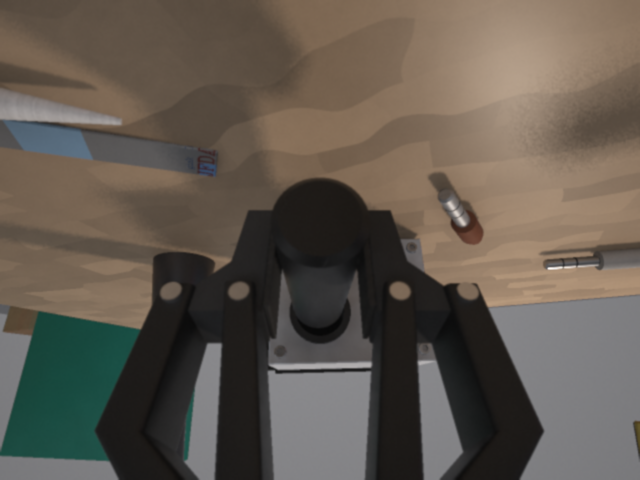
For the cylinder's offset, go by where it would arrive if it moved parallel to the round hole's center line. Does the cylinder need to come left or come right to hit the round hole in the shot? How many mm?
Right, 0.9 mm
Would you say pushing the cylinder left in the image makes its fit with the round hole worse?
Yes
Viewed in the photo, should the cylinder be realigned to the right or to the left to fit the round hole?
Right
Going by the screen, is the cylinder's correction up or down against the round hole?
The correction is down on the screen.
